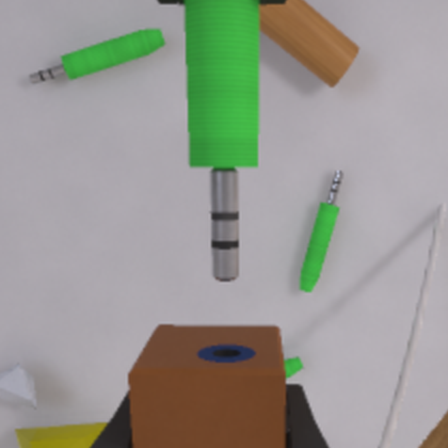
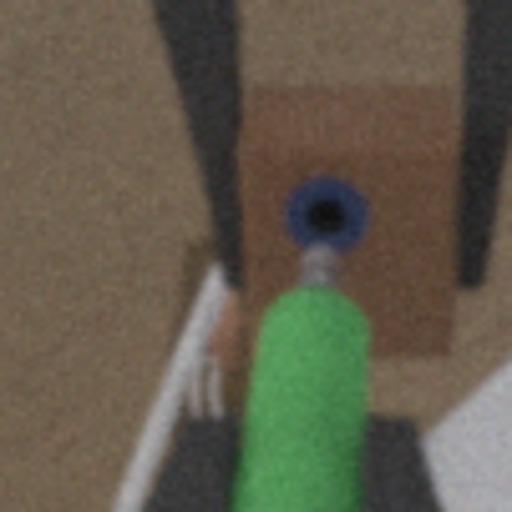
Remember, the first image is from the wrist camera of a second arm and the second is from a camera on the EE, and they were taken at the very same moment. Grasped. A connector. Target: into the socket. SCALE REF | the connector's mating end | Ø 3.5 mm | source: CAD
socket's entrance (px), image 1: (226, 353)
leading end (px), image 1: (225, 279)
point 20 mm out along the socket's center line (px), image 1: (224, 202)
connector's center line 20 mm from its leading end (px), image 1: (223, 114)
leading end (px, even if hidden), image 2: (322, 262)
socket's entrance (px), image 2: (326, 216)
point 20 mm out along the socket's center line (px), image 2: (317, 312)
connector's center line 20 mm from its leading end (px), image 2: (311, 372)
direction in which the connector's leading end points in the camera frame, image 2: [0.00, -0.53, 0.85]
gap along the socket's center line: 10 mm
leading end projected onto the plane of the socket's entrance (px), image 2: (326, 216)
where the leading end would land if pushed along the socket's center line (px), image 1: (226, 353)
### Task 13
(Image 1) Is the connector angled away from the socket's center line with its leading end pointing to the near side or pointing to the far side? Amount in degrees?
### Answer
0°
